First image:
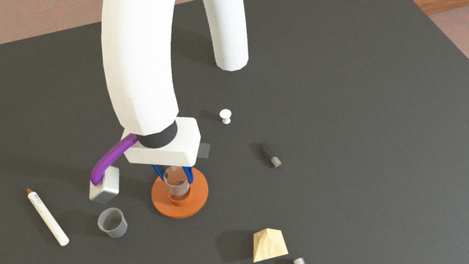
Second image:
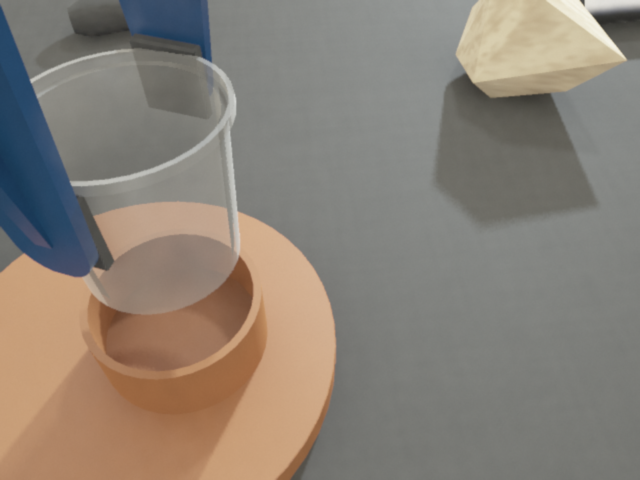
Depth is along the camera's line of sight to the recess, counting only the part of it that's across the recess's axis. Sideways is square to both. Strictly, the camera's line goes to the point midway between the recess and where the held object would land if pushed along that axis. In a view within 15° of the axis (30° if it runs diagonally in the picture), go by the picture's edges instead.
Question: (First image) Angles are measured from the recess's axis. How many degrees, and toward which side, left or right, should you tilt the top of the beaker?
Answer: 4.0 degrees, left
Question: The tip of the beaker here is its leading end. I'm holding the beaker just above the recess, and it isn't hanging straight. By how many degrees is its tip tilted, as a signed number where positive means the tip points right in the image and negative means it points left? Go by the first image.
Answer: -4.0°
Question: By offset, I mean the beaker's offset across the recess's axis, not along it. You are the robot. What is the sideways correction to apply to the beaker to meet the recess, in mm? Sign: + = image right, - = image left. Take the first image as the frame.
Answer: -2 mm
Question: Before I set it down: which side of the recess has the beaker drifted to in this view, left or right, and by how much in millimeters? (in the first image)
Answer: Right, 2 millimeters
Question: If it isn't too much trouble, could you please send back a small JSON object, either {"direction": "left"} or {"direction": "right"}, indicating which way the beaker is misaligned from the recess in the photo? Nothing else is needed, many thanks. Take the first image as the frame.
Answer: {"direction": "right"}
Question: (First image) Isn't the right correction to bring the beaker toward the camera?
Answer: No
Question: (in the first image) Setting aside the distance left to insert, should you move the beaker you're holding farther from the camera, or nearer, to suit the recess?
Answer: Farther
